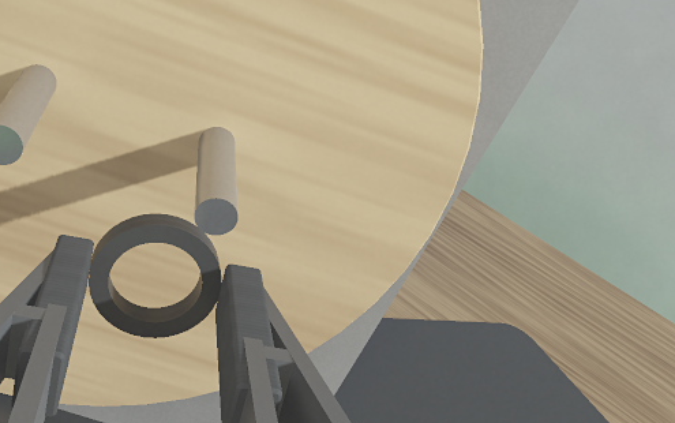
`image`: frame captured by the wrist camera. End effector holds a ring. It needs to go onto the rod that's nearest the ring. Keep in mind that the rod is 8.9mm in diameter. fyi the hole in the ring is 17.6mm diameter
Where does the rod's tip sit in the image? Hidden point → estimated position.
(216, 217)
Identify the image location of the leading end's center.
(155, 269)
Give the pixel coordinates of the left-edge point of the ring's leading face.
(90, 267)
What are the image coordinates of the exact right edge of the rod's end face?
(238, 218)
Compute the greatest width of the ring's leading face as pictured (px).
129
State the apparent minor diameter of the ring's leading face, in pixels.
109
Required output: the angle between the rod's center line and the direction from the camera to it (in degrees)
32
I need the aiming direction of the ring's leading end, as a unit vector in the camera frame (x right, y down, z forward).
[-0.03, -0.38, 0.93]
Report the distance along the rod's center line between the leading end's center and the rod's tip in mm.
10.7 mm
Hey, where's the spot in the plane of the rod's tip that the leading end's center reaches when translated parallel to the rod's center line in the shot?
(159, 238)
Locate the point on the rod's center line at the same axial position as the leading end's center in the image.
(215, 247)
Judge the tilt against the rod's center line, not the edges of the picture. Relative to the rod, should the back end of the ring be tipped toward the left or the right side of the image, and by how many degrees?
Toward the left side, 5 degrees
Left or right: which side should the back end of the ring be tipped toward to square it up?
Left
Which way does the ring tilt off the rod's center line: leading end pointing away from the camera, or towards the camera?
away
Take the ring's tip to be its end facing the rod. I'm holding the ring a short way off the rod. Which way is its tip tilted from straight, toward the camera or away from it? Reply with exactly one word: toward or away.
away
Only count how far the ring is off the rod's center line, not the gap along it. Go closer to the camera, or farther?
Closer.
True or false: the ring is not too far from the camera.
False
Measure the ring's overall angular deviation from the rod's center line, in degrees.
6
